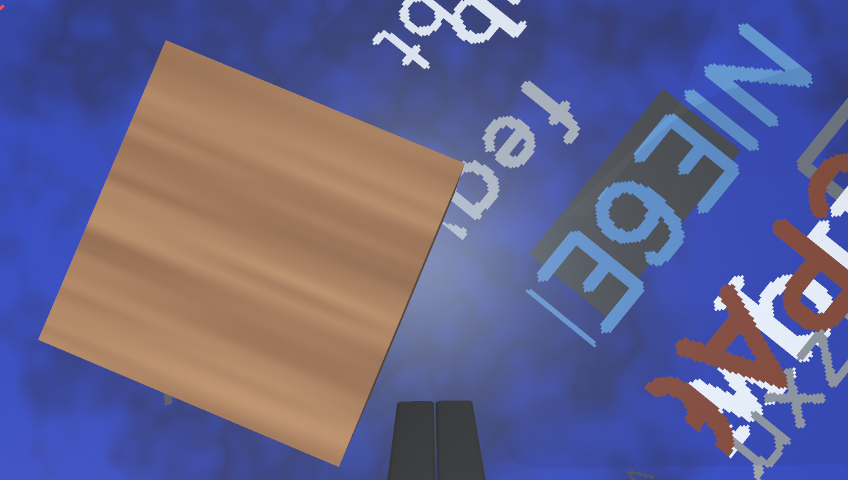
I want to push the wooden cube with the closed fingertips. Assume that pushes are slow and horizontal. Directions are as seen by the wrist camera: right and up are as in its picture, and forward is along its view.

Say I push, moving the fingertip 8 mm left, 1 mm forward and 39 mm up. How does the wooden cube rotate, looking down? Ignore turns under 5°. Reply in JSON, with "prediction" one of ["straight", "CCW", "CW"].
{"prediction": "CCW"}

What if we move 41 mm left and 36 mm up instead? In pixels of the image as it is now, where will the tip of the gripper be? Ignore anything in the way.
(183, 208)

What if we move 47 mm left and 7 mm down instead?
(147, 474)

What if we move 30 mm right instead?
(621, 428)
